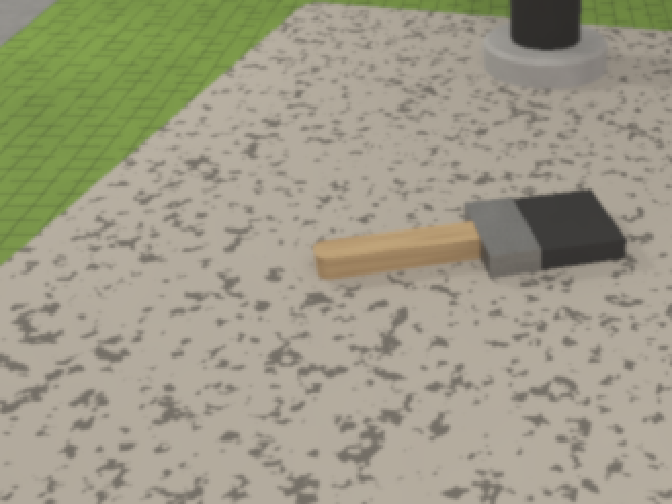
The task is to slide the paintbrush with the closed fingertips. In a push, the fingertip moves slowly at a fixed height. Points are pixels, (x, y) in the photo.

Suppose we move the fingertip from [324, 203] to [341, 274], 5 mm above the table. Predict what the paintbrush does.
It slides, and turns counterclockwise by about 15° (seen from above).
